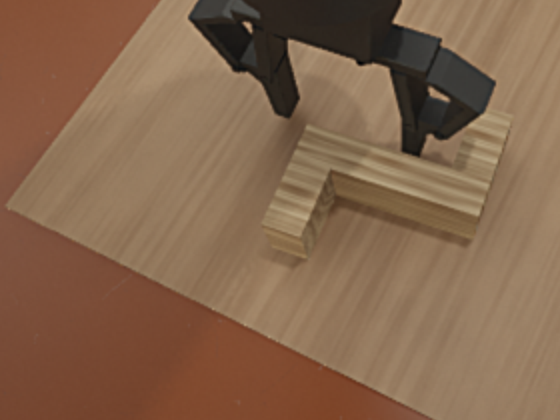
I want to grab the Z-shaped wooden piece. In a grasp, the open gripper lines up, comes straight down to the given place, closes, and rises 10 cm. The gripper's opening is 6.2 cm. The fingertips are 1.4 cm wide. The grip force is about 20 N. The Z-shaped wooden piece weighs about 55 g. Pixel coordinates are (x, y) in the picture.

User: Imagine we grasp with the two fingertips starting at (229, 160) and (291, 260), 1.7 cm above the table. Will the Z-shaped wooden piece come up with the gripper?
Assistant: No.
